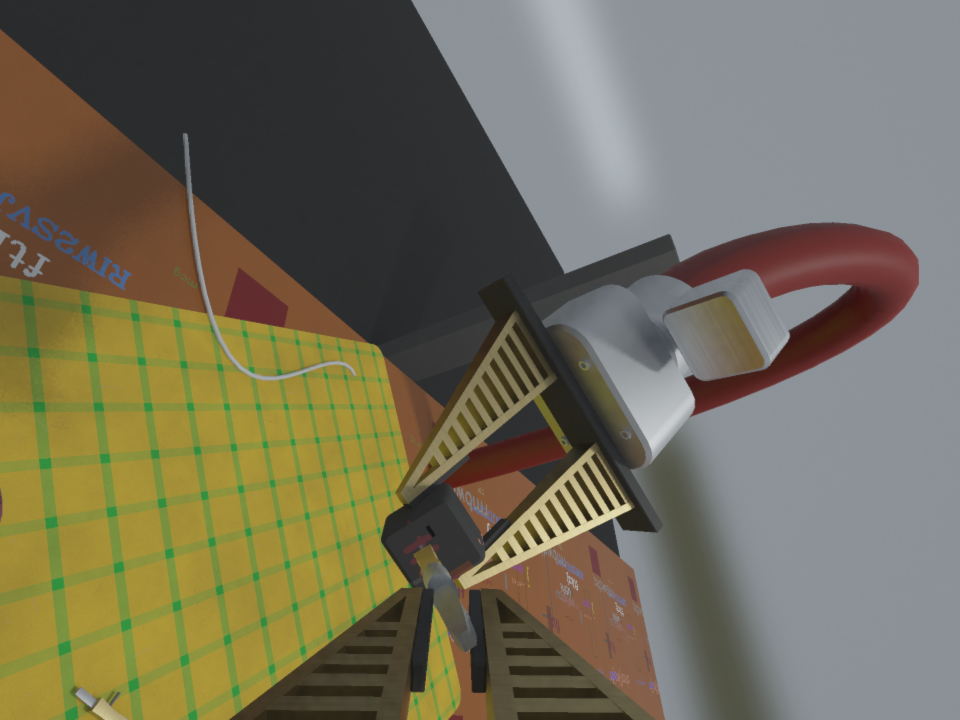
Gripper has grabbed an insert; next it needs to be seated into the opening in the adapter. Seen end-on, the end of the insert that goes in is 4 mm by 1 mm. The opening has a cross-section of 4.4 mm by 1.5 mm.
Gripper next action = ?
Tilt the insert's tail end 7° left and 13° to the far side, pivoting on its leading end. Turn it 5° counterclockwise, as seen from its tail end. Move the insert 1.9 mm right and 2.4 mm to the far side. Then push it straight in.
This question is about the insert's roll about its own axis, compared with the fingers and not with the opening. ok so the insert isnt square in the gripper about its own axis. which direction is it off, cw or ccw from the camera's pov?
ccw
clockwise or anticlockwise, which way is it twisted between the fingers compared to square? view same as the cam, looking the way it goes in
anticlockwise
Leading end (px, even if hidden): [423, 550]
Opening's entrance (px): [430, 531]
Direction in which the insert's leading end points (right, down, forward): [-0.20, 0.13, 0.97]
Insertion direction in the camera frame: [-0.08, -0.10, 0.99]
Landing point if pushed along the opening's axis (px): [425, 524]
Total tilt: 15°
